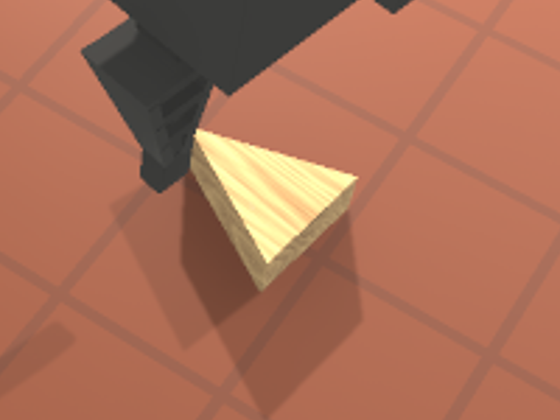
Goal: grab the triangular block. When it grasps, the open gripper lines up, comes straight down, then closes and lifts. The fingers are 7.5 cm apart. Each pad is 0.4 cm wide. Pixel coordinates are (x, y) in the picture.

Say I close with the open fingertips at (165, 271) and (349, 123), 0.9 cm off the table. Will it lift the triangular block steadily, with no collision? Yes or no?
Yes
